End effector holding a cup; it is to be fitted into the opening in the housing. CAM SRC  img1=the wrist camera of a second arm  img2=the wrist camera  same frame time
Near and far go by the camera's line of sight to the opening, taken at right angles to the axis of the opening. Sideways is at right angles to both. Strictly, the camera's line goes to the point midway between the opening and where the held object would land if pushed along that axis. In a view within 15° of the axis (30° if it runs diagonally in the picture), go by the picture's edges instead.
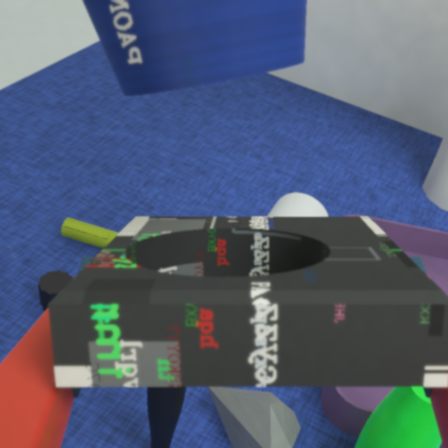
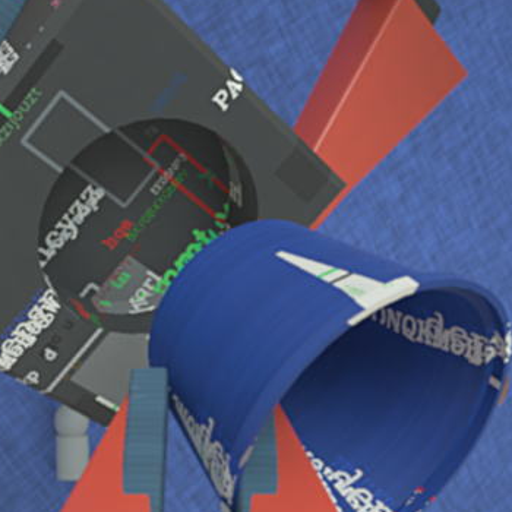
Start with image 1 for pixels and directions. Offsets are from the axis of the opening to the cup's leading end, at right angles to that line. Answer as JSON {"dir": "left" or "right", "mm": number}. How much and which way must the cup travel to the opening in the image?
{"dir": "right", "mm": 2}

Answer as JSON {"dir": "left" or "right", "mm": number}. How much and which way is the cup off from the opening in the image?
{"dir": "left", "mm": 2}

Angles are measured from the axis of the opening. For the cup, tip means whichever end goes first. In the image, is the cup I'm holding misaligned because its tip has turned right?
Yes

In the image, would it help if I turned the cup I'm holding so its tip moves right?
No

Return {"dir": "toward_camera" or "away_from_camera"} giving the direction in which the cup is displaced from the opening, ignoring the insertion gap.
{"dir": "toward_camera"}

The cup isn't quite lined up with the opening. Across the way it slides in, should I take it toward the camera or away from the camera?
away

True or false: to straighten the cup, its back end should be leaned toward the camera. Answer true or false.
false

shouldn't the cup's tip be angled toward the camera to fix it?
yes
